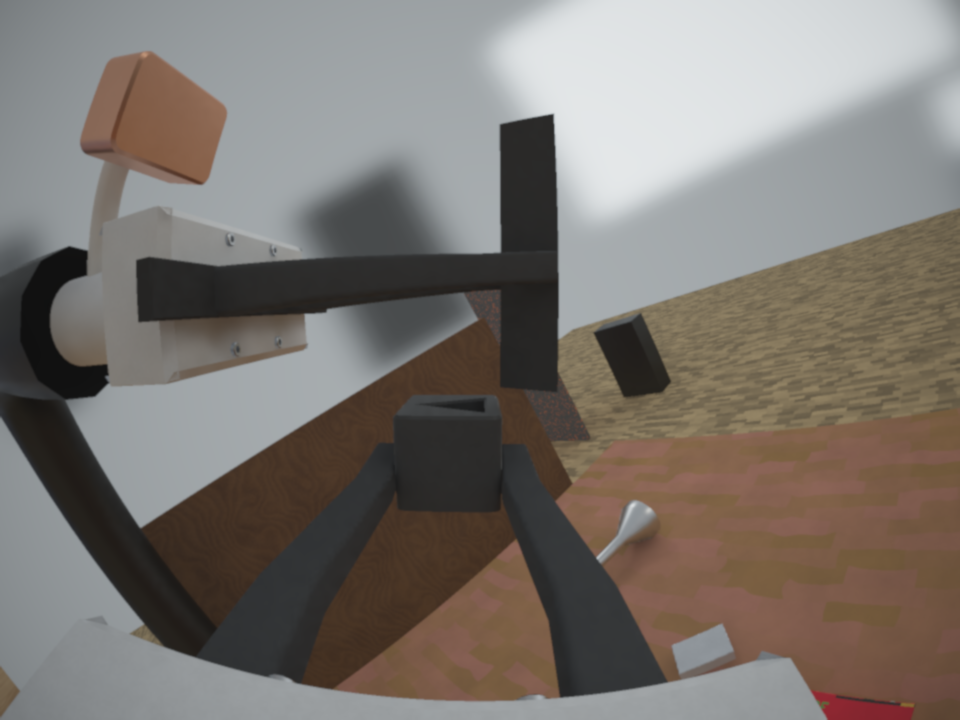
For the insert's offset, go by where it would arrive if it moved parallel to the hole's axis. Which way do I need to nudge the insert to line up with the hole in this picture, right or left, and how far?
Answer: Left, 25.1 mm
